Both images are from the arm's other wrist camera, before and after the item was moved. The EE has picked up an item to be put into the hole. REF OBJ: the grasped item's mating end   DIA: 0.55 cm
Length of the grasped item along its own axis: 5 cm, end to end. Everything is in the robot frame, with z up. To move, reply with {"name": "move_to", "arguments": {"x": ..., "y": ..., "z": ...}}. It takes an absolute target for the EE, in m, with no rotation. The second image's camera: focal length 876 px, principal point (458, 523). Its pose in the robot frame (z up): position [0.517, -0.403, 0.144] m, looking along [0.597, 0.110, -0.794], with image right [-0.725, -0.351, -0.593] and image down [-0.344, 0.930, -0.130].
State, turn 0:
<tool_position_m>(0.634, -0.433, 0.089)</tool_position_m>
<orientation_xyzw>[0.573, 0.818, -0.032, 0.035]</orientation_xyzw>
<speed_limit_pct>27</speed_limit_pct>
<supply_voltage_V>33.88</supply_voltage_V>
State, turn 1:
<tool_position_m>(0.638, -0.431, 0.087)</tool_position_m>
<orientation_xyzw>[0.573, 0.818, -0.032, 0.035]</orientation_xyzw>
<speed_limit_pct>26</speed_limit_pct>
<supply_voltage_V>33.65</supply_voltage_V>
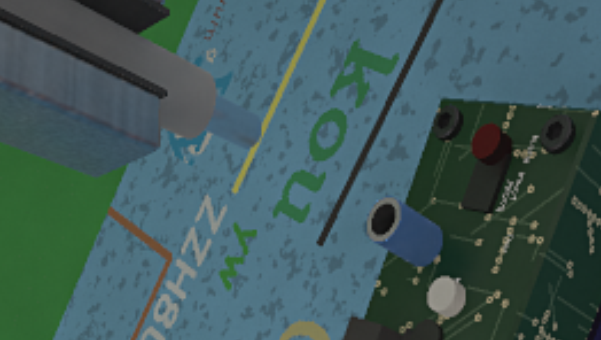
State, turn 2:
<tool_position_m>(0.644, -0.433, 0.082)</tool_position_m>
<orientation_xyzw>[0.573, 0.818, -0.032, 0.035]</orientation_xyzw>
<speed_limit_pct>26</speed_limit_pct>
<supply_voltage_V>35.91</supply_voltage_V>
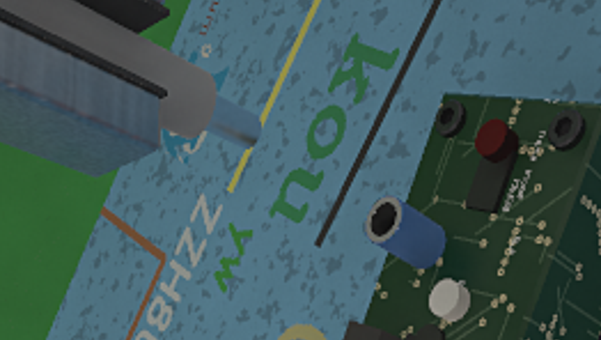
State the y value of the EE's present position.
-0.433 m
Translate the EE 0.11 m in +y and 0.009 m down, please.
{"name": "move_to", "arguments": {"x": 0.644, "y": -0.323, "z": 0.073}}
